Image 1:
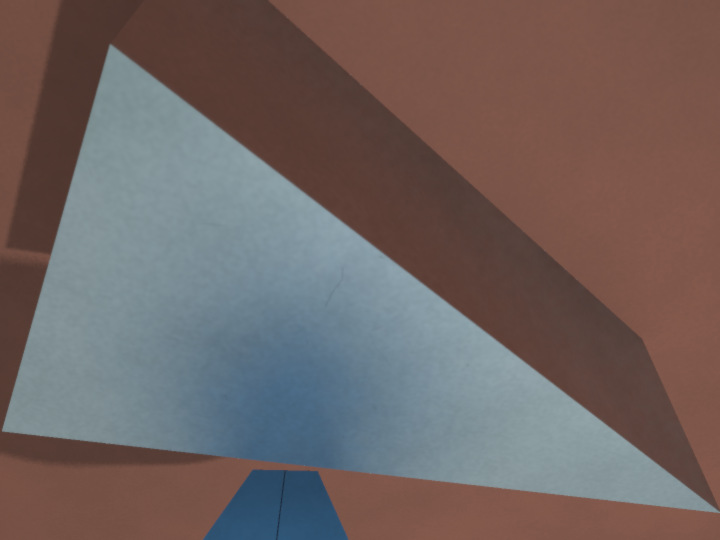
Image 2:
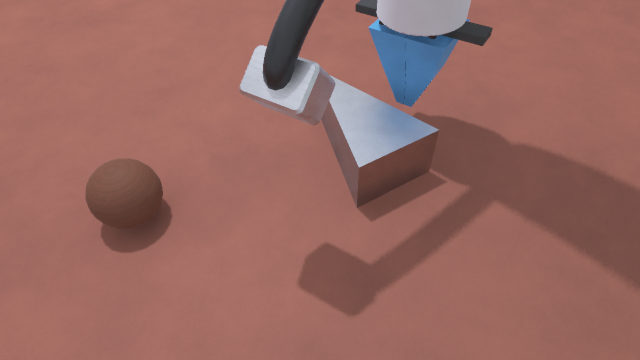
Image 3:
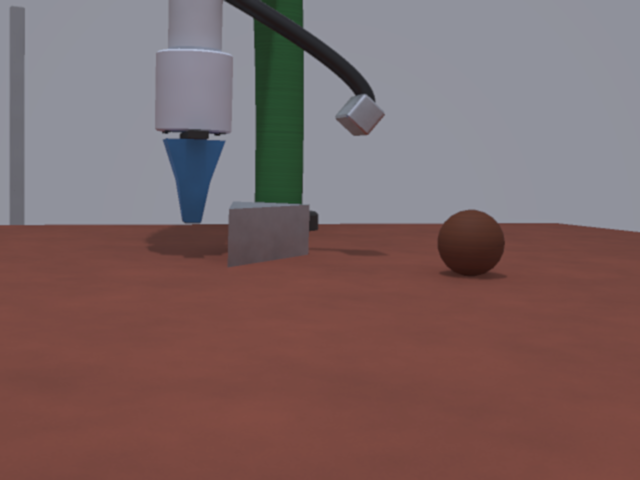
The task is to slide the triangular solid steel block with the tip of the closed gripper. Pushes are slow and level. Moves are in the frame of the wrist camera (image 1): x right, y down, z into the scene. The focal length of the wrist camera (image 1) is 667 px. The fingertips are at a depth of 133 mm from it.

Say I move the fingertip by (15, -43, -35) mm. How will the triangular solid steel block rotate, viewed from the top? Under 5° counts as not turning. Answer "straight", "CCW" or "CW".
CCW

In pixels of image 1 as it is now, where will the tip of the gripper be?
(366, 271)

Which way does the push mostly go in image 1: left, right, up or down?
up

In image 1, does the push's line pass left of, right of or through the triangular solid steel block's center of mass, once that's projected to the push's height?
Right of it

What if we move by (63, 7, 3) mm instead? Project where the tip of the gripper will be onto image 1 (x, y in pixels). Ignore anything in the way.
(599, 517)
